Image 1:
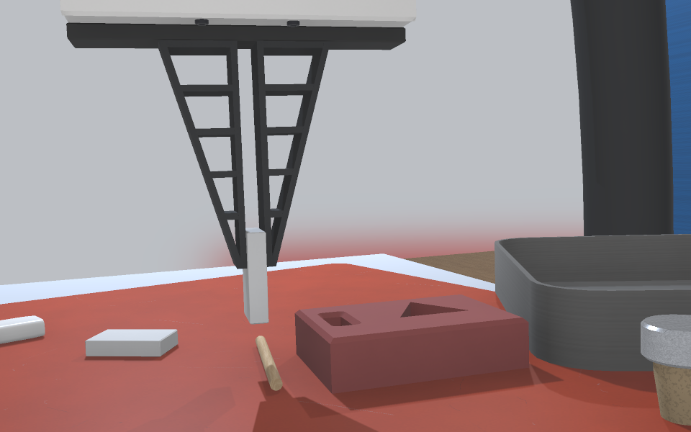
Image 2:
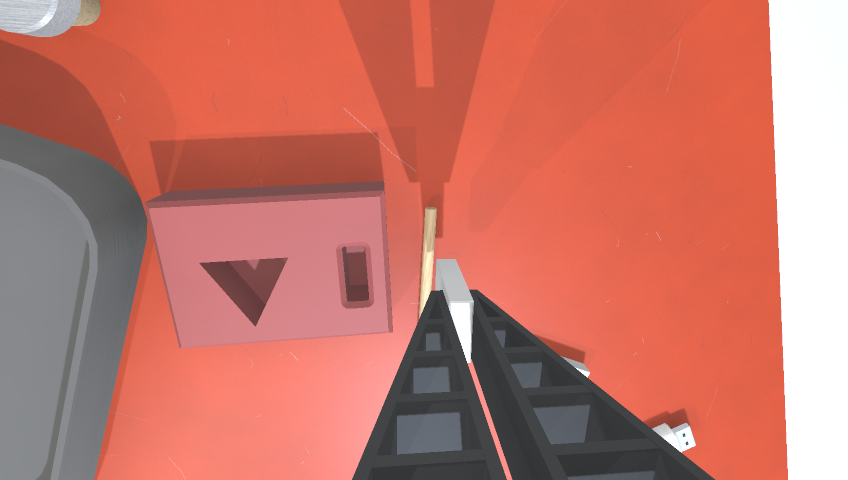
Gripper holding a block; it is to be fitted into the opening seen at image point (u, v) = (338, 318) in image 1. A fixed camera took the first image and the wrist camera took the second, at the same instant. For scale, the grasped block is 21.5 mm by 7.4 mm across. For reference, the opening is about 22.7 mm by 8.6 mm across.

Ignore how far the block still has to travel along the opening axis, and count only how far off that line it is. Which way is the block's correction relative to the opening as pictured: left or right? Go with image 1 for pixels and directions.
Right
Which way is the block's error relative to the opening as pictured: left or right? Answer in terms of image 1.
Left
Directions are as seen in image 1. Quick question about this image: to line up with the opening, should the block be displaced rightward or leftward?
It should be displaced rightward.
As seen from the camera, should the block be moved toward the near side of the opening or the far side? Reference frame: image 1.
far
